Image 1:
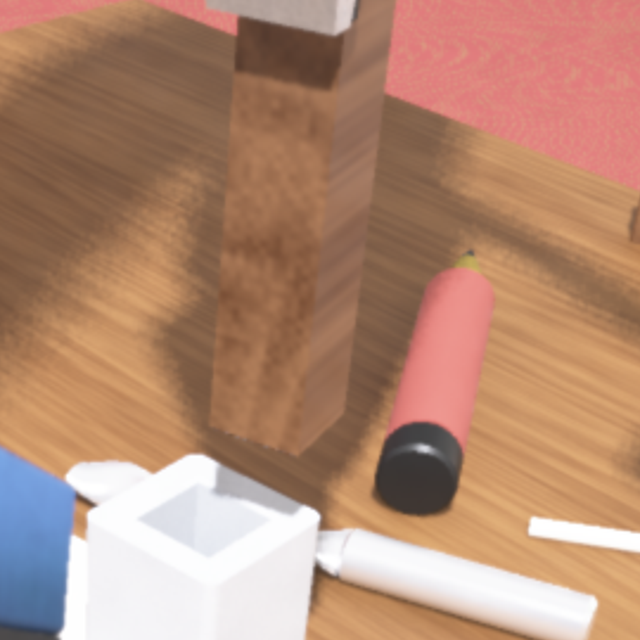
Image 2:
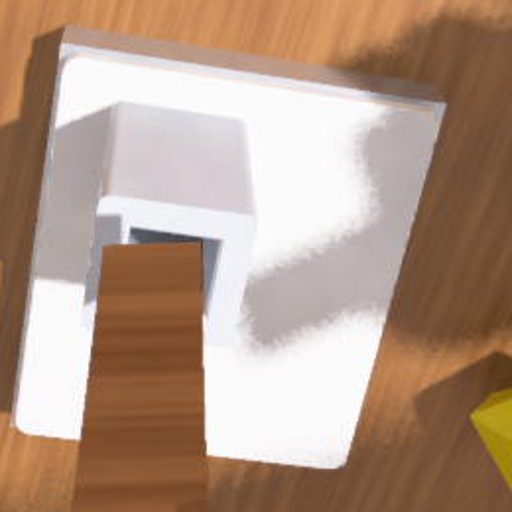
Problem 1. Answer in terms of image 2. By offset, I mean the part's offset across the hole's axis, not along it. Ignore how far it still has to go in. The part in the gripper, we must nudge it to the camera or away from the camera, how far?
Away from the camera, 10.3 mm.
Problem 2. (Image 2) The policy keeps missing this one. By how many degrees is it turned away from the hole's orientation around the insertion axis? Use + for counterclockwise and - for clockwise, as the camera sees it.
11°
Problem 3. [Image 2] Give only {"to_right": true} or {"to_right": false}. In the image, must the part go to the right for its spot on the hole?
{"to_right": true}
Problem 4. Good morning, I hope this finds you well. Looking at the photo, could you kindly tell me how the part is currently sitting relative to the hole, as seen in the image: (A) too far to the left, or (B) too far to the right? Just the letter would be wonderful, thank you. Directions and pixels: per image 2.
A
